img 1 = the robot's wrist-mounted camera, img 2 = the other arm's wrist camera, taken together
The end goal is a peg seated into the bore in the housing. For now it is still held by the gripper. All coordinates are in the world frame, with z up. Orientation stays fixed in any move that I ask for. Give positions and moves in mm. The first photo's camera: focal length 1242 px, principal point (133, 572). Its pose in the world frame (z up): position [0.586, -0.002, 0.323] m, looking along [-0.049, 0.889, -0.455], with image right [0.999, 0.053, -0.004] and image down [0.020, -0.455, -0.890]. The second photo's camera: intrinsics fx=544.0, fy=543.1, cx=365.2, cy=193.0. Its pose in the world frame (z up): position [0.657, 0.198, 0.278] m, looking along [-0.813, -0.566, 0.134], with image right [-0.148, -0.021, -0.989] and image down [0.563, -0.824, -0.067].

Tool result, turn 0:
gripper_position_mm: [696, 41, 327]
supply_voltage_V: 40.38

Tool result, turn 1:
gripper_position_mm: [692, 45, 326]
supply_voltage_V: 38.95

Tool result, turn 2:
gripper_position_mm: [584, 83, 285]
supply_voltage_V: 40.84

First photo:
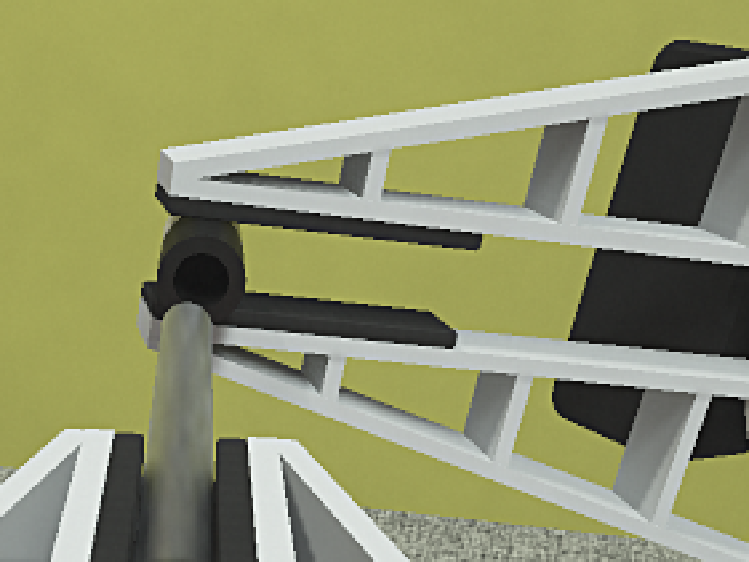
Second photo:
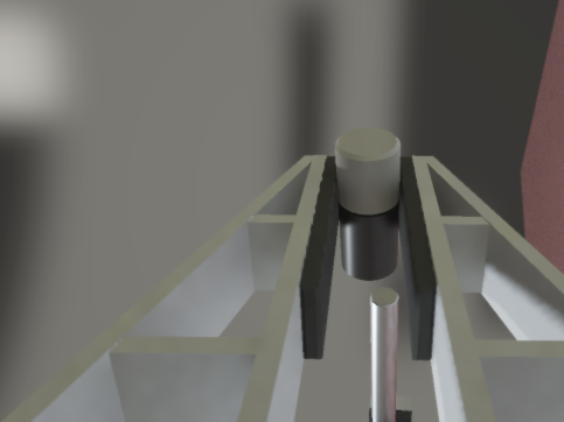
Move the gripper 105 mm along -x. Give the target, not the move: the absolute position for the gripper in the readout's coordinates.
[479, 83, 285]
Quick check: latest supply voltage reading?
40.84 V
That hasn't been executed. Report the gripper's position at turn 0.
[696, 41, 327]
